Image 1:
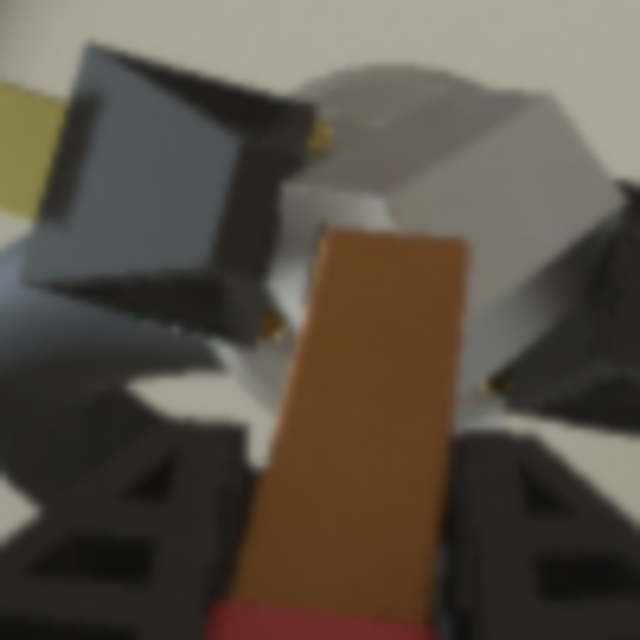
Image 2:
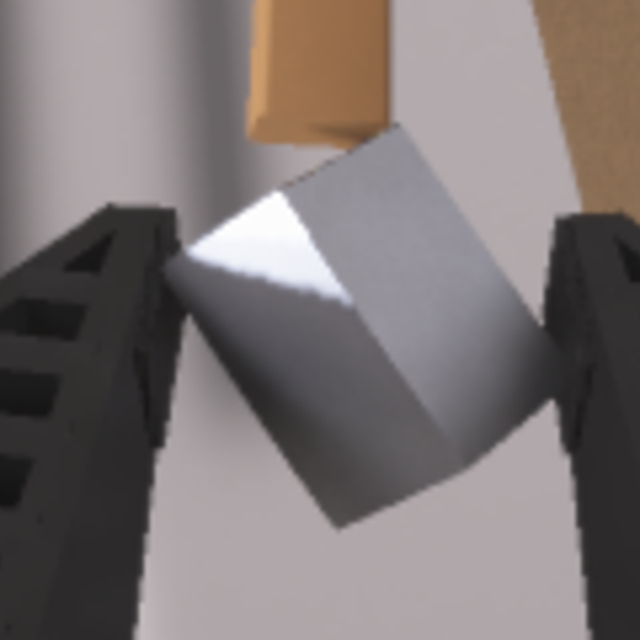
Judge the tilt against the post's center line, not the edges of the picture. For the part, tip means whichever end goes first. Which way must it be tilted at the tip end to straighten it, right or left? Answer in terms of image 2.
right

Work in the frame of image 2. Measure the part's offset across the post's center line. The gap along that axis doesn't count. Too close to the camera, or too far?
Too close.

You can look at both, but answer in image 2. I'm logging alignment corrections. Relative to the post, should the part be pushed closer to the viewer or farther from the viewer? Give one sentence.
It should be pushed farther from the viewer.

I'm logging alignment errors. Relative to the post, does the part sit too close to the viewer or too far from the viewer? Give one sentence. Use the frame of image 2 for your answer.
It sits too close to the viewer.

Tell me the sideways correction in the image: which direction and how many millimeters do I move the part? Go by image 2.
Right, 3 mm

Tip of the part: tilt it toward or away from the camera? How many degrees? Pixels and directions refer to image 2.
Away, 5.6°

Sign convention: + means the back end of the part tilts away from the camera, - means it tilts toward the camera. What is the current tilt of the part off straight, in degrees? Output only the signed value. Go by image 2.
+5.6

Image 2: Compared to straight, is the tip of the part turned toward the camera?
Yes
